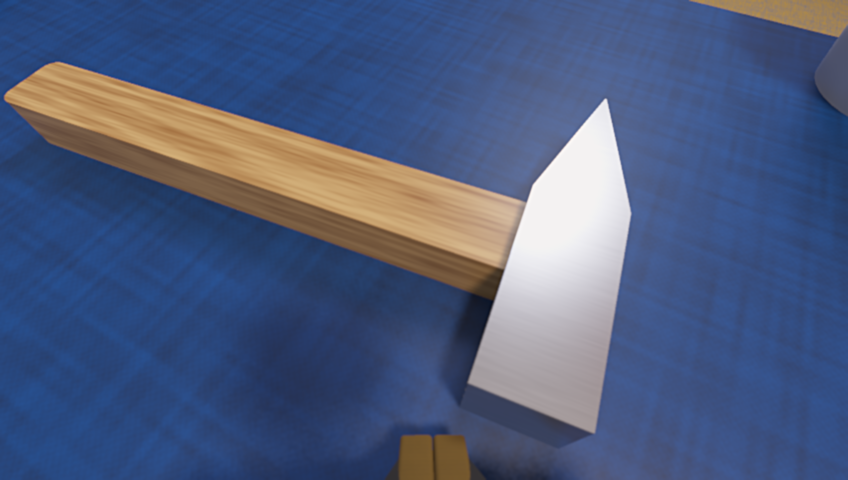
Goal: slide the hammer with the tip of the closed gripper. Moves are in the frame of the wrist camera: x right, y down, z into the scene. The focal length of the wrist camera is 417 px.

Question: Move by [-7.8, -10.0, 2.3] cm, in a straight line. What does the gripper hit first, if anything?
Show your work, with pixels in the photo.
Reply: Path of the gripper's tip: [432, 454] to [193, 110]
Height above the table: 1.2 cm to 4.7 cm
Nothing is in the way.
Answer: Nothing
